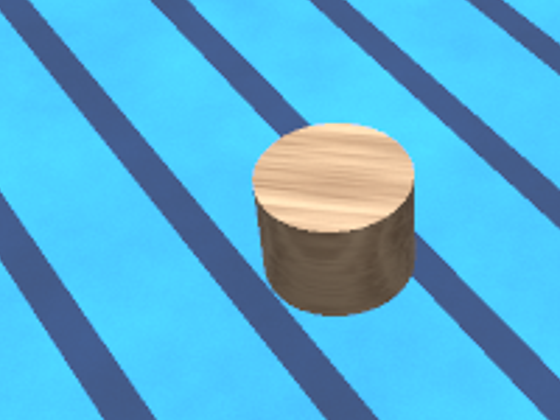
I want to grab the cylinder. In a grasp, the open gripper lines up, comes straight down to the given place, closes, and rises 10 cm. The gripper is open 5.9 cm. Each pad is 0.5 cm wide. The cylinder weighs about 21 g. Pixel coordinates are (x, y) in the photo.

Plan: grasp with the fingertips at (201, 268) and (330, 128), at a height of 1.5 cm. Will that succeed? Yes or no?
No
